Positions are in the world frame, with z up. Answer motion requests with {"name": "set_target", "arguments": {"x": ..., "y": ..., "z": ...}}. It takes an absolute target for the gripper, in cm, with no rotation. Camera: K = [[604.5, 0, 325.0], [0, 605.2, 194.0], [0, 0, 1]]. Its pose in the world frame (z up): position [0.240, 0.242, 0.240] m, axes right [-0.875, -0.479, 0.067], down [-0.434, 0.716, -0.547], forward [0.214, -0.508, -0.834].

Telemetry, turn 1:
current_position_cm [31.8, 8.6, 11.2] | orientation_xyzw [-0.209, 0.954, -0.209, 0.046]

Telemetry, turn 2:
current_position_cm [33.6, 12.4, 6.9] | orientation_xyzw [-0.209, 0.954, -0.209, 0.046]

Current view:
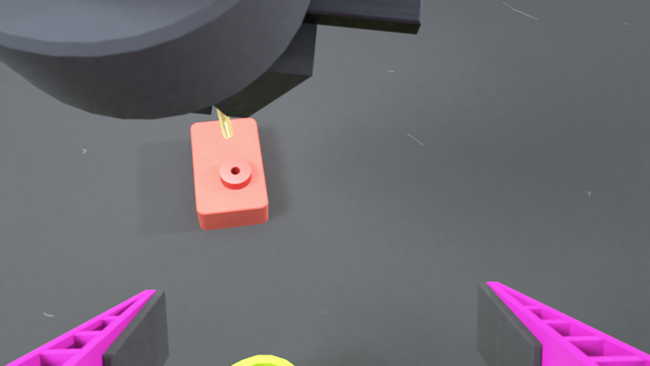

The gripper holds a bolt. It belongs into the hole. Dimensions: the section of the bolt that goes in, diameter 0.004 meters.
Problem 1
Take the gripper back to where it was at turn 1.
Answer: {"name": "set_target", "arguments": {"x": 31.8, "y": 8.6, "z": 11.2}}
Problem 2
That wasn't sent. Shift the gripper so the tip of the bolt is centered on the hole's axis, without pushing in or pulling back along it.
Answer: {"name": "set_target", "arguments": {"x": 34.2, "y": 11.4, "z": 6.9}}
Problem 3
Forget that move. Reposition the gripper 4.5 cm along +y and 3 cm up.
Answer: {"name": "set_target", "arguments": {"x": 33.6, "y": 16.9, "z": 9.9}}
